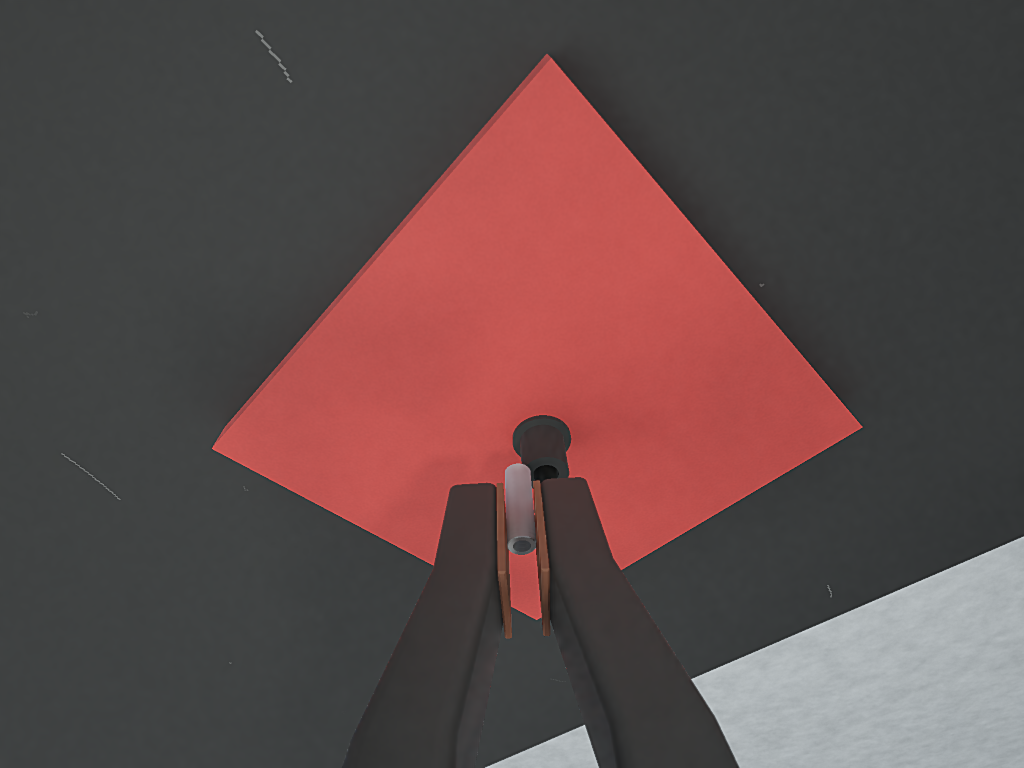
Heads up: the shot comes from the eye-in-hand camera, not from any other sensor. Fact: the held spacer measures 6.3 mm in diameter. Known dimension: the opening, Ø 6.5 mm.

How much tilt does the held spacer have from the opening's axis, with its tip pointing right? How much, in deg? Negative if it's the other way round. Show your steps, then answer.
Tip at (517, 472)
20 mm back along its center line: (521, 540)
If it were straight, that would be at (521, 540)
The difference has a component of 0.1 px left
At about 4.7 px/mm, that's 0.1 / 4.7 = 0.0 mm
Its rear end leans asin(0.0 / 20) = 0° that way
=> 0
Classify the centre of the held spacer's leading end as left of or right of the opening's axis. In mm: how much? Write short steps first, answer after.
Tip at (517, 472), opening at (545, 474)
Gap along the axis ≈ 1.6 mm
Pushed straight in, it lands at (517, 468)
Its miss has a component of 27.8 px left
Scale that way ≈ 4.05 px/mm
Offset = 27.8 / 4.05 = 6.9 mm
=> left, 6.9 mm
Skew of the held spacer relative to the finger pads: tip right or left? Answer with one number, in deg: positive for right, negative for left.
0
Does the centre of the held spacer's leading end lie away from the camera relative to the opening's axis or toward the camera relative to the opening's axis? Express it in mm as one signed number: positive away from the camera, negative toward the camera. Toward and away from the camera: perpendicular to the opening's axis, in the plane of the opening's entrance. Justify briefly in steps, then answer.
Tip at (517, 472), opening at (545, 474)
Gap along the axis ≈ 1.6 mm
Pushed straight in, it lands at (517, 468)
Its miss has a component of 8.6 px toward the camera
Scale that way ≈ 2.91 px/mm
Offset = 8.6 / 2.91 = 3.0 mm
=> -3.0
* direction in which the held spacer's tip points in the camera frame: [-0.03, -0.58, 0.81]
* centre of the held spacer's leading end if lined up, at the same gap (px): (546, 479)
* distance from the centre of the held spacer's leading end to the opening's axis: 7.5 mm
